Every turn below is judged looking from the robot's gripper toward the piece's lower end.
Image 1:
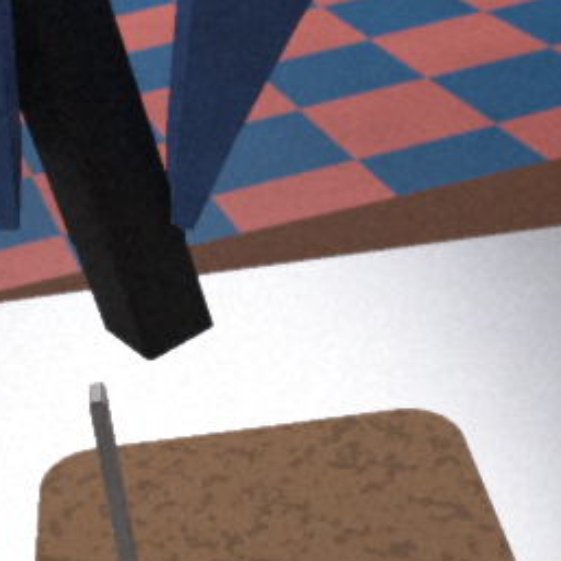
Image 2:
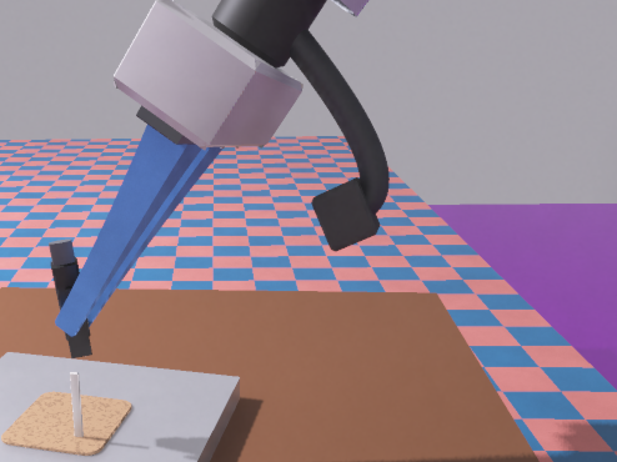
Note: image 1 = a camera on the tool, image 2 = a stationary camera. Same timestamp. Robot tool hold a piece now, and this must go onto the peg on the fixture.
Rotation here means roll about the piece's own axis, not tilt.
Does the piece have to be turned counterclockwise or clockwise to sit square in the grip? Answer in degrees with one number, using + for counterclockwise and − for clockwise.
-26
